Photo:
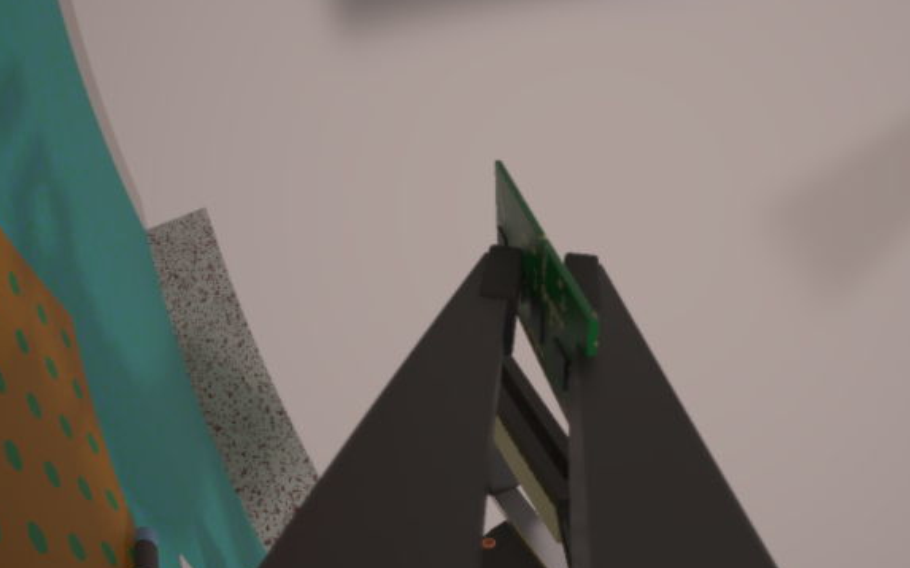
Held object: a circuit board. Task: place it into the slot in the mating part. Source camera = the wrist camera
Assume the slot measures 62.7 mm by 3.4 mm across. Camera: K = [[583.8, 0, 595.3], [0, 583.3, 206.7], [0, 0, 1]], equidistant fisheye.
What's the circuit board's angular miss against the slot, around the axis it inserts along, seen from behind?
8.6 degrees clockwise

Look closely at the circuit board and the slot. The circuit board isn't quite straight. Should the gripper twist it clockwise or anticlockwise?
anticlockwise

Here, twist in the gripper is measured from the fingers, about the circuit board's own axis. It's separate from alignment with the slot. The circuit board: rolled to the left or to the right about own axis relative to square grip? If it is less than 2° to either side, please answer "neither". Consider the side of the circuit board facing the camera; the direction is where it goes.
Right

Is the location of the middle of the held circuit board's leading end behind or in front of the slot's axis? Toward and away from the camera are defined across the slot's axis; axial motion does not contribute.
In front

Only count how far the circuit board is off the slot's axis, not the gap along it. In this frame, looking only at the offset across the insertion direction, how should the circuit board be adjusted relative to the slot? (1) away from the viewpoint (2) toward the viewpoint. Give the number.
1

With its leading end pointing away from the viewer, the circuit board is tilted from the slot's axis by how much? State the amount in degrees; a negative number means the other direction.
0.0
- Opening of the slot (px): (512, 389)
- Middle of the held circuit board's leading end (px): (535, 349)
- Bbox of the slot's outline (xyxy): [463, 317, 578, 481]
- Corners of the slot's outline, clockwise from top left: (463, 320), (473, 317), (578, 475), (565, 481)
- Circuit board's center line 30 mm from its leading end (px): (535, 242)
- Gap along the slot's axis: 19.6 mm
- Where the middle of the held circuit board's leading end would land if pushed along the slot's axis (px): (536, 403)
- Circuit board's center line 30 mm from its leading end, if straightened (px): (535, 242)
